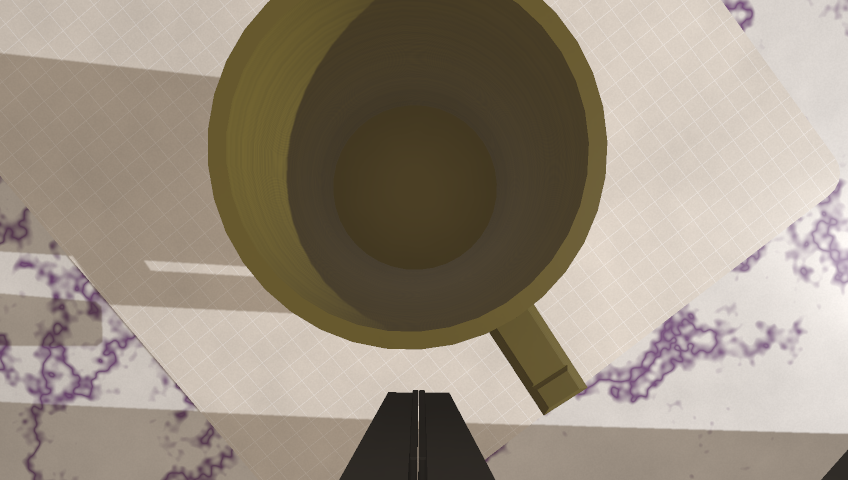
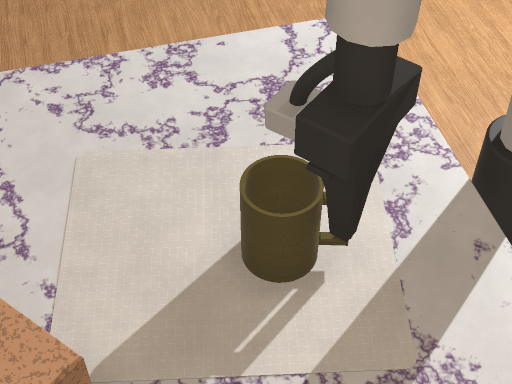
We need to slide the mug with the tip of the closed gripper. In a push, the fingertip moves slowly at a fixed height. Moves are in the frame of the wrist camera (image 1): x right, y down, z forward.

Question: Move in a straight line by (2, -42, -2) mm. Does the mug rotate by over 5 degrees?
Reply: No

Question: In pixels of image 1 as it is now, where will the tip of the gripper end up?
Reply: (426, 259)

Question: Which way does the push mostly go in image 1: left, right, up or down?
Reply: up

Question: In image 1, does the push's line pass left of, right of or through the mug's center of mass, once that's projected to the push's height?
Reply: Through it

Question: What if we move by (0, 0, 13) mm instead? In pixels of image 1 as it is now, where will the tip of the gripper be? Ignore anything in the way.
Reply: (419, 402)

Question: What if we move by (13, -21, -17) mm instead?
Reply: (478, 362)
